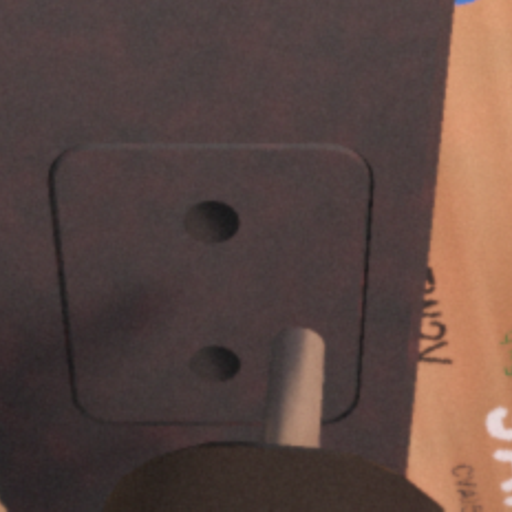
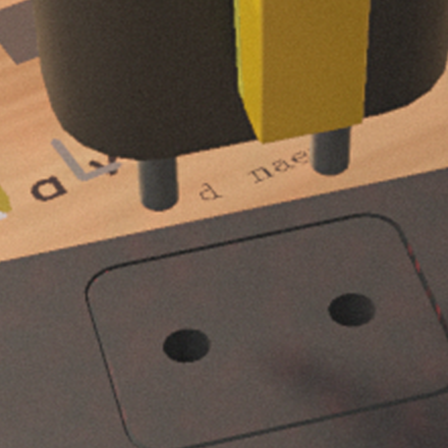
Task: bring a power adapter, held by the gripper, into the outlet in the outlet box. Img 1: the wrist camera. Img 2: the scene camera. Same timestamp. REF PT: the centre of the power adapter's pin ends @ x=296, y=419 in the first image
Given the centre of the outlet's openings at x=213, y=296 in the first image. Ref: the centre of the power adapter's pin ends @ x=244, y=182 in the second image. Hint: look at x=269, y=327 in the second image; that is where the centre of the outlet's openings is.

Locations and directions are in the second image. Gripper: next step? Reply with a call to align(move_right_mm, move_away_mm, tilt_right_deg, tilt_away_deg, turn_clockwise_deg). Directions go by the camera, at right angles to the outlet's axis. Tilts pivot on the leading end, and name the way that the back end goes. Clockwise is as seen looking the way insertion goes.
align(2.0, -7.4, -2, 6, 0)
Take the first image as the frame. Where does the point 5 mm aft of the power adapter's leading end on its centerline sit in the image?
x=292, y=469
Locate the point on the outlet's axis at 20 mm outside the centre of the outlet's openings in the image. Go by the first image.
x=206, y=471
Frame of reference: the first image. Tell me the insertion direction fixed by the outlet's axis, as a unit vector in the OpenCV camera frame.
[0.00, -0.49, 0.87]
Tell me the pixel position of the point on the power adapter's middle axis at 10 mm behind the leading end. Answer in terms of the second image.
x=244, y=115
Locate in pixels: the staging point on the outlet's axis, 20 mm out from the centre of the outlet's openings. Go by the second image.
x=264, y=191
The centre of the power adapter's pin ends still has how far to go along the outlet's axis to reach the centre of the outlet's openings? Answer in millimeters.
15.0 mm
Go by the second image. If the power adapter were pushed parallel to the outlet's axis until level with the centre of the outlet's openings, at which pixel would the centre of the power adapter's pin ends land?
x=249, y=282
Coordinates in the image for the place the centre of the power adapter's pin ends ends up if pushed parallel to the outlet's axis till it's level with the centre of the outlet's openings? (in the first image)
x=291, y=294
